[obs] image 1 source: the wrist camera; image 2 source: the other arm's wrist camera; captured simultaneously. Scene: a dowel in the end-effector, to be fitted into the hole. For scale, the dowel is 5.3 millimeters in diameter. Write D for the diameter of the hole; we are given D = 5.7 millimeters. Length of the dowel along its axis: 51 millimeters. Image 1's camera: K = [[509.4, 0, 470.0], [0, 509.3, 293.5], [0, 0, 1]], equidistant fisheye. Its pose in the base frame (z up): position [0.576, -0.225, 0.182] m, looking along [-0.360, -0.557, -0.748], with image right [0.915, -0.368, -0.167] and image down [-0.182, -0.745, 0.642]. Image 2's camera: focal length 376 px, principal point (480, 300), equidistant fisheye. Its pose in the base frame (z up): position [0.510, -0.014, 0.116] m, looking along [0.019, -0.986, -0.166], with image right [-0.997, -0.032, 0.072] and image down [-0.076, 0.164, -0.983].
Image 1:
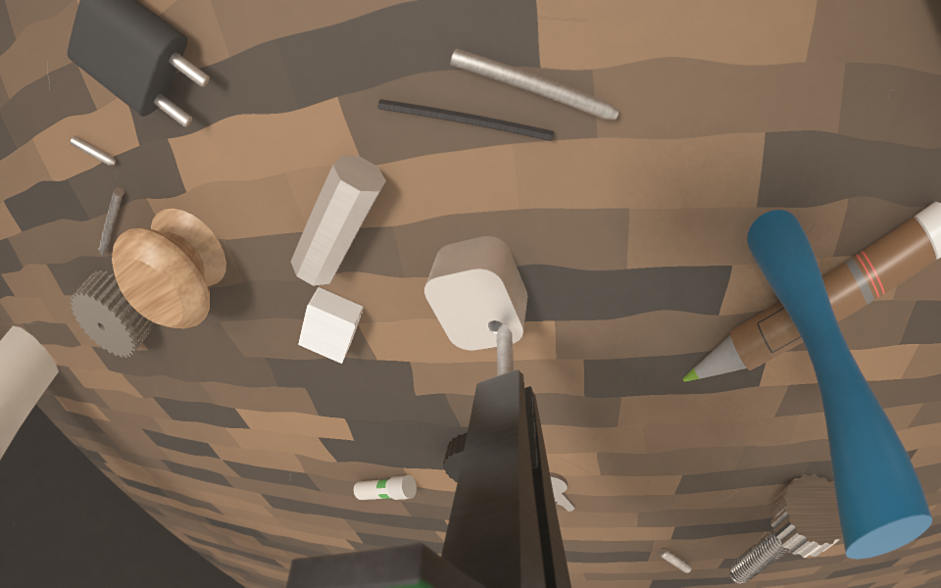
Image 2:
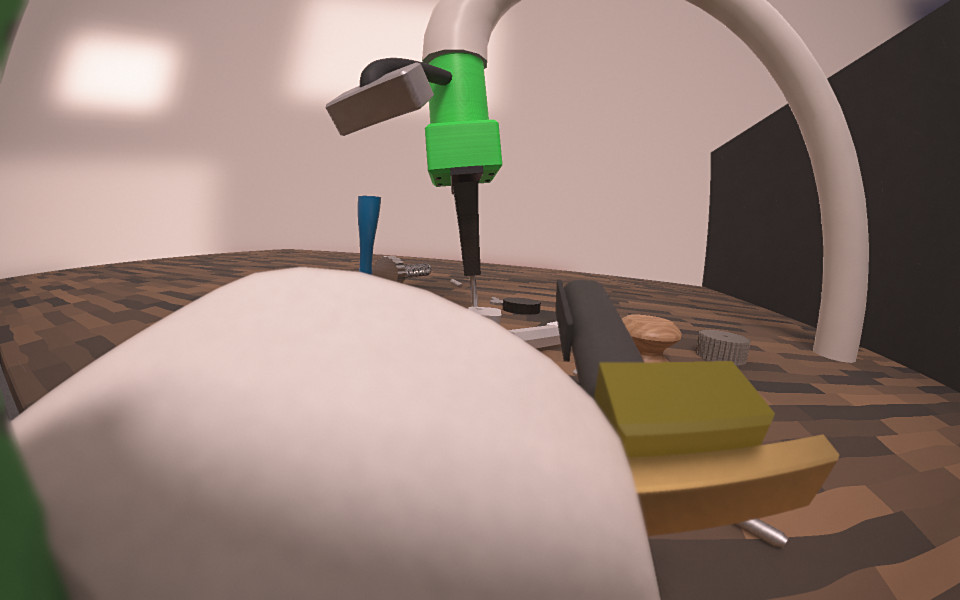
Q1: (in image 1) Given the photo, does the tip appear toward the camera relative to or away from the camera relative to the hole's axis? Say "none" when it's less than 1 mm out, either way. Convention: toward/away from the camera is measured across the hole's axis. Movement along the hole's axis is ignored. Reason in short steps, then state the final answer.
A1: Image 1: tip at (504, 328), hole at (495, 327)
Image 2: tip at (475, 306), hole at (479, 308)
Let g be the gap along the axis, d the offset away from image 1's camera, and s the offset to the right in image 1
s ≈ 3.0 mm
In image 1 it looks -0.2 mm out along the axis: 0.7 g + 0.71 d - 0.01 s = -0.2
In image 2 it looks 1.7 mm out along the axis: 0.98 g + 0.17 d + 0.09 s = 1.7
Solving: g = 1.8 mm, d = -2.0 mm
Final answer: Toward

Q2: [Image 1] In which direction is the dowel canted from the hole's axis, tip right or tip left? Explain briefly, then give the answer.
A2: Tip at (504, 328)
20 mm back along its center line: (505, 369)
If it were straight, that would be at (496, 371)
The difference has a component of 8.5 px right
At about 3.12 px/mm, that's 8.5 / 3.12 = 2.7 mm
Its back end leans asin(2.7 / 20) = 8° that way, so its tip points left
Final answer: Left

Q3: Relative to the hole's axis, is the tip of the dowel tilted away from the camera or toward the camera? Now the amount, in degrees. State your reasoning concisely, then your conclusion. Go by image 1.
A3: If it were straight, the dowel would be seen about 45° from end-on
It's seen about 41° from end-on
Its back end leans 45 - 41 = 4° toward the camera, so its tip points away from the camera
Final answer: 4 degrees away
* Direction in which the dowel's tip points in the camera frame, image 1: [0.02, -0.60, 0.80]
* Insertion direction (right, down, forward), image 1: [0.17, -0.64, 0.75]
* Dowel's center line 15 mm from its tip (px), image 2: (473, 289)
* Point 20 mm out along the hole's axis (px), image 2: (480, 286)
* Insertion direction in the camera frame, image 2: [-0.07, 0.98, 0.17]
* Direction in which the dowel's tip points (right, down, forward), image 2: [0.08, 0.98, 0.16]
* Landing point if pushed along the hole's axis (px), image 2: (475, 308)
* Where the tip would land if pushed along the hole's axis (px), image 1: (504, 324)

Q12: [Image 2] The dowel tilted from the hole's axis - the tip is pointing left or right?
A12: Right

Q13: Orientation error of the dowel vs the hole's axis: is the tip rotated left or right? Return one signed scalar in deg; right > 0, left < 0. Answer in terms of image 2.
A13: 9
